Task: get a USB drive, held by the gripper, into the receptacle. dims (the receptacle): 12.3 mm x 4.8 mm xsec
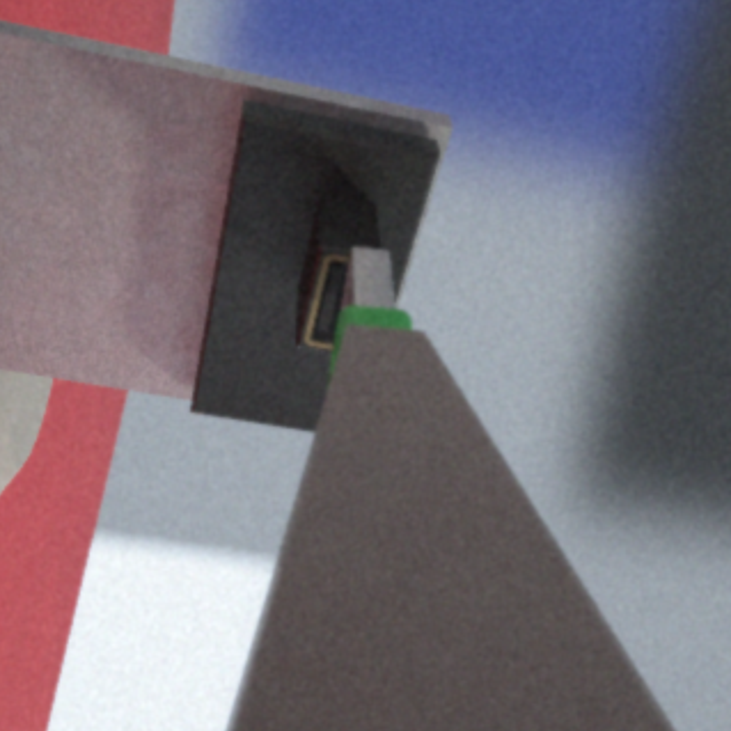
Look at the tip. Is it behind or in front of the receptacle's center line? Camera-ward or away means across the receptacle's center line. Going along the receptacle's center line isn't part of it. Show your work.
Tip at [363, 288], receptacle at [337, 304]
Gap along the axis ≈ 1.6 mm
Pushed straight in, it lands at [362, 282]
Its miss has a component of 20.9 px toward the viewer
Scale that way ≈ 6.94 px/mm
Offset = 20.9 / 6.94 = 3.0 mm
Answer: In front

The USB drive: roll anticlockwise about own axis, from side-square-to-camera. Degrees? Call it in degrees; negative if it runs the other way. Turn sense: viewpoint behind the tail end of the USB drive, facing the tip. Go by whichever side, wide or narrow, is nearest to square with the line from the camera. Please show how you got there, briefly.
Across its tip, its midline runs from [344, 287] to [381, 290]
Square to the camera, that would run from [344, 290] to [381, 287]
So it's rolled about 12° clockwise
Answer: -12

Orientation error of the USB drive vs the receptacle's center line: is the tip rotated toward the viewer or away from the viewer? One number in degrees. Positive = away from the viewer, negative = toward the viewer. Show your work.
If it were straight, the USB drive would be seen about 31° from end-on
It's seen about 37° from end-on
Its tail end leans 37 - 31 = 6° away from the viewer, so its tip points toward the viewer
Answer: -6

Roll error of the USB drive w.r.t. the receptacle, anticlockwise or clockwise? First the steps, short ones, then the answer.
Across its tip, its midline runs from [344, 287] to [381, 290]
Matched to the receptacle, that would run from [345, 285] to [381, 291]
So it's rolled about 5° anticlockwise
Answer: Anticlockwise
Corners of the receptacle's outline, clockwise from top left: [329, 258], [367, 265], [345, 347], [308, 341]
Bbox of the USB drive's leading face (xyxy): [338, 246, 389, 328]
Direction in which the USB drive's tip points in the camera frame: [-0.02, -0.67, 0.74]
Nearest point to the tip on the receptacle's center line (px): [337, 311]
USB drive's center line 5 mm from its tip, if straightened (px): [364, 310]
